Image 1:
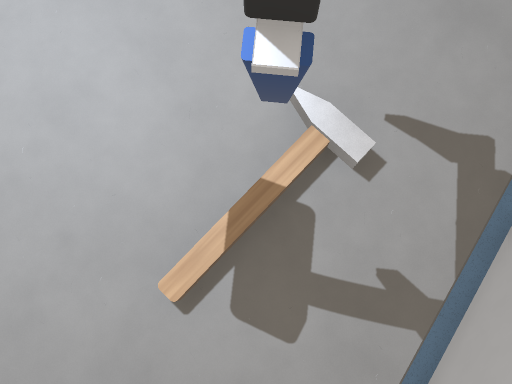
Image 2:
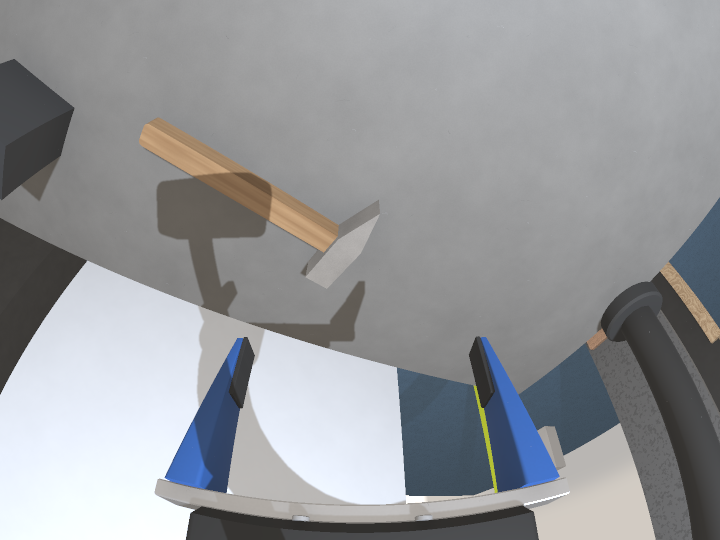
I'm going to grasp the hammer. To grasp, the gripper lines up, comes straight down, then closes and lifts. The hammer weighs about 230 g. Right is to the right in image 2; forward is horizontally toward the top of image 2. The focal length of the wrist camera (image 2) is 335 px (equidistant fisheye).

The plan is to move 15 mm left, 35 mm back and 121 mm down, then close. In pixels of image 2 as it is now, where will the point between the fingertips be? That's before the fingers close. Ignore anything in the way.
[340, 244]

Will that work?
Yes
